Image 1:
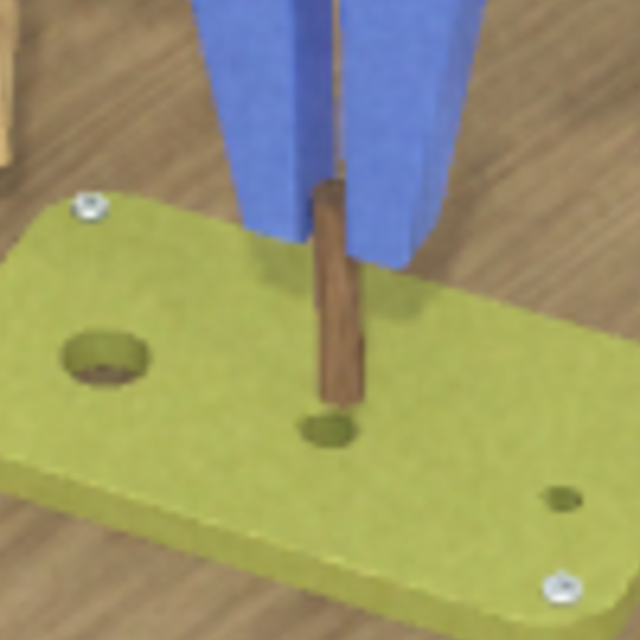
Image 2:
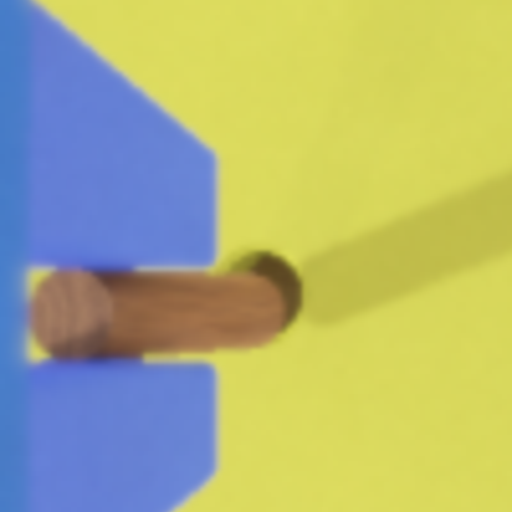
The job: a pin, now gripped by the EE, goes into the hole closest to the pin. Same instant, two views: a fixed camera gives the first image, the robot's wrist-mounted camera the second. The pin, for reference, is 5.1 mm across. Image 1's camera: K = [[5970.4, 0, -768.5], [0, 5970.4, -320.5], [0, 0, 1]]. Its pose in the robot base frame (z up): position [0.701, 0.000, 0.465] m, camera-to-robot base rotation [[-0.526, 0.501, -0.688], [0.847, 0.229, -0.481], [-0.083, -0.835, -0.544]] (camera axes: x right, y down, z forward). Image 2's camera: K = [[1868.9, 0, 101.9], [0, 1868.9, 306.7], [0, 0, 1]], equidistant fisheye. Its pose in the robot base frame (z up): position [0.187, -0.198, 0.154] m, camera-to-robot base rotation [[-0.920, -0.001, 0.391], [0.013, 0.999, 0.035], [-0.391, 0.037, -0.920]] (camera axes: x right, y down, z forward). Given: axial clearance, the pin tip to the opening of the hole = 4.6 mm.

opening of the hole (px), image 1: (329, 426)
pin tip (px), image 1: (341, 392)
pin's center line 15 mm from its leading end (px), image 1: (338, 286)
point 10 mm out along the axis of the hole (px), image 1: (330, 356)
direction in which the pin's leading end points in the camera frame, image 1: [0.13, 0.83, 0.55]
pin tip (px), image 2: (249, 311)
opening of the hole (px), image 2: (259, 294)
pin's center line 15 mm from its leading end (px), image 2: (163, 313)
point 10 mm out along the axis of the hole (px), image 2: (210, 299)
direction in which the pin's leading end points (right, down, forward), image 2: [0.42, 0.00, 0.91]
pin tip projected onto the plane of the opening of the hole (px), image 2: (270, 309)
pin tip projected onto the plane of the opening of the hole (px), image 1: (340, 424)

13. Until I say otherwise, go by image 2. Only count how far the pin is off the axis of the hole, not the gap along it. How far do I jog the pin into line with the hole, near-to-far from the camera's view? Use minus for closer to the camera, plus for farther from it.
+1 mm

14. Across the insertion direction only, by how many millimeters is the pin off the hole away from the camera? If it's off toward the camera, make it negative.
-1 mm

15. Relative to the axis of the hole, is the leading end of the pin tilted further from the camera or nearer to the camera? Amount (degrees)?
1° nearer

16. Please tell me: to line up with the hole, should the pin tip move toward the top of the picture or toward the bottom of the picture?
up

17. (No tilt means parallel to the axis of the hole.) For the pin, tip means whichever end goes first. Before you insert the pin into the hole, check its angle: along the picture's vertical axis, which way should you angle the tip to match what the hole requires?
Up

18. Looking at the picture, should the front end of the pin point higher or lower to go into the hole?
higher

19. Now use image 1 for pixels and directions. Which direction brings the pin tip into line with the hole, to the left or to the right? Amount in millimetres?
1 mm left

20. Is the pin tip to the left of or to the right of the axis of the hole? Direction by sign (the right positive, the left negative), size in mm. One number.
+1
